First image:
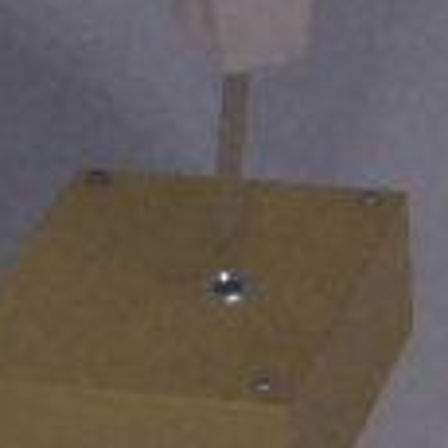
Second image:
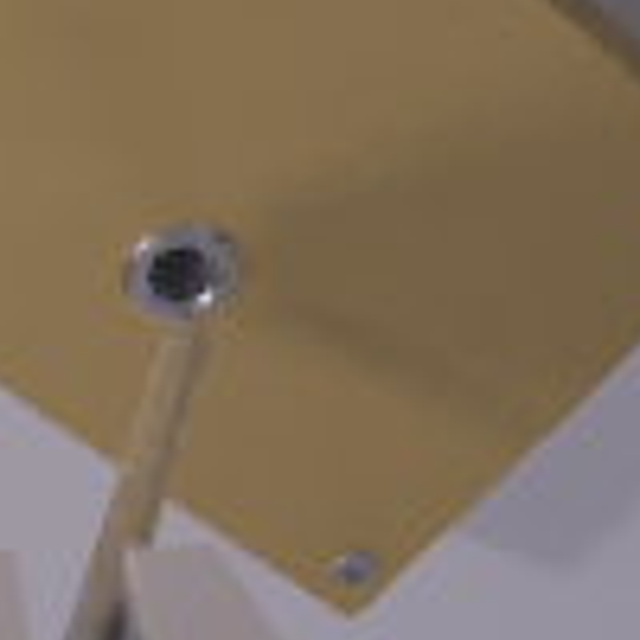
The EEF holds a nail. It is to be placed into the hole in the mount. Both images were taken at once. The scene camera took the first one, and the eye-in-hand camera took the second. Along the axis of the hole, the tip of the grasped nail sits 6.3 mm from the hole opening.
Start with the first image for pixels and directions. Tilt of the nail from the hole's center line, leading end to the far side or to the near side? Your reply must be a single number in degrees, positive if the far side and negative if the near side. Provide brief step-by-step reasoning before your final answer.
If it were straight, the nail would be seen about 63° from end-on
It's seen about 48° from end-on
Its rear end leans 63 - 48 = 15° to the near side, so its leading end points to the far side
Answer: +15
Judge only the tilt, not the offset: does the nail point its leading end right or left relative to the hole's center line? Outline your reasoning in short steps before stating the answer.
Leading end at (221, 249)
30 mm back along its center line: (234, 107)
If it were straight, that would be at (207, 80)
The difference has a component of 24.7 px right
At about 6.37 px/mm, that's 24.7 / 6.37 = 3.9 mm
Its rear end leans asin(3.9 / 30) = 7° that way, so its leading end points left
Answer: left
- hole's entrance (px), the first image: (227, 284)
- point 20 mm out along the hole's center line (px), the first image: (218, 174)
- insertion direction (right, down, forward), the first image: [0.02, 0.84, 0.54]
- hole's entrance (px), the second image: (181, 278)
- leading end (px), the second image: (197, 309)
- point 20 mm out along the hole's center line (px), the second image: (214, 398)
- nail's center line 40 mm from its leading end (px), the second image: (108, 591)
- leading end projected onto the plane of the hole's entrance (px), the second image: (187, 274)
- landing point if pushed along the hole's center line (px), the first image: (223, 283)
